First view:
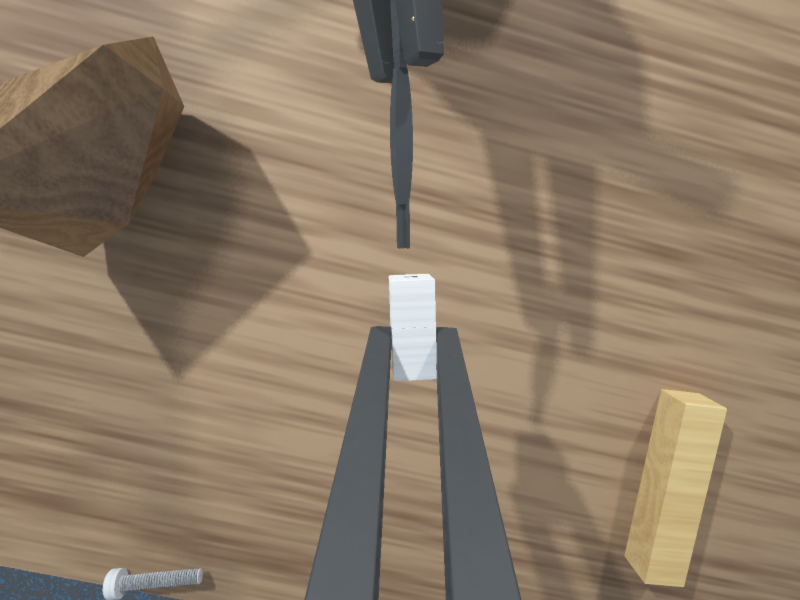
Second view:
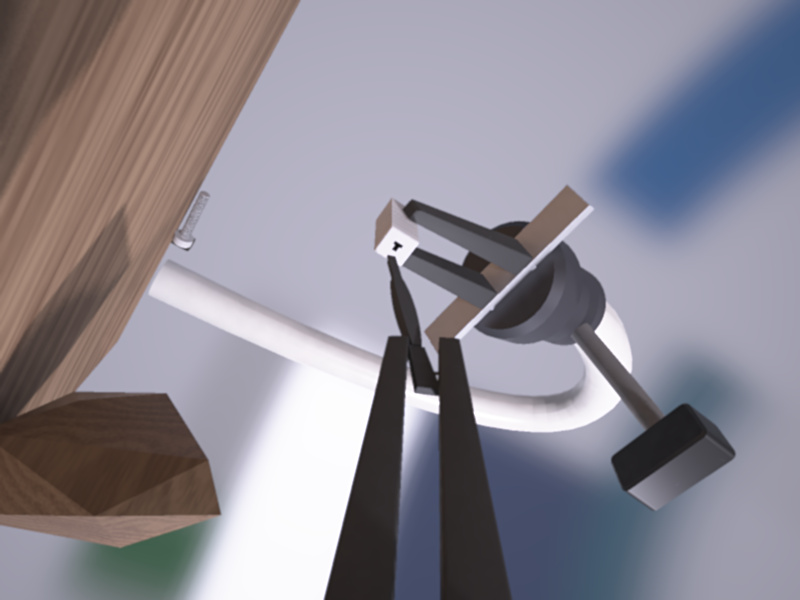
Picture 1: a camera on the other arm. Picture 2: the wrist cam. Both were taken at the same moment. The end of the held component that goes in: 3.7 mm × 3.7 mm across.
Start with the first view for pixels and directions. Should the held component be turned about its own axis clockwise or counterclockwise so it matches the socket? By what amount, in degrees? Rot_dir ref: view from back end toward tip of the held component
Hard to tell from this view: somewhere between 21 degrees clockwise and 7 degrees counterclockwise. I'd look again from closer, or from another side.
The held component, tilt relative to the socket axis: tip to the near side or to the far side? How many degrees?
11 degrees to the far side
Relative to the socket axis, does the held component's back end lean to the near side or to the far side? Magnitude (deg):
11 degrees to the near side
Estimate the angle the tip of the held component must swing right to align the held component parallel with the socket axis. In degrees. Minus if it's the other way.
1
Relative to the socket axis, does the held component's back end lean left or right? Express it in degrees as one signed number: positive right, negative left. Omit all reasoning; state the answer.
1
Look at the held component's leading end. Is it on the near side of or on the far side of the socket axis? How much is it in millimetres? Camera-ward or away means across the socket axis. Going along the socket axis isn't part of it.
1.8 mm to the far side
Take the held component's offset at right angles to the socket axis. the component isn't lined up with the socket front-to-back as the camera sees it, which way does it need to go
forward, toward the camera
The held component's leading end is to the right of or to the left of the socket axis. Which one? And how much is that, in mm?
2.2 mm left
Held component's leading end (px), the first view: (402, 247)
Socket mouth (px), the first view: (410, 276)
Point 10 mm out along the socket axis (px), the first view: (409, 245)
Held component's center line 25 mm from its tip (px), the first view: (401, 169)
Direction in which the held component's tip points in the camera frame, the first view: [0.02, 0.94, 0.33]
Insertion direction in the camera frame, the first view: [0.04, 0.99, 0.15]
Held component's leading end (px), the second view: (390, 258)
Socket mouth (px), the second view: (396, 246)
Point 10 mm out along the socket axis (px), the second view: (396, 257)
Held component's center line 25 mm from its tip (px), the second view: (400, 295)
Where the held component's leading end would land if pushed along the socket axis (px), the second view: (390, 248)
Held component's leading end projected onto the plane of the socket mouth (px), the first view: (403, 276)
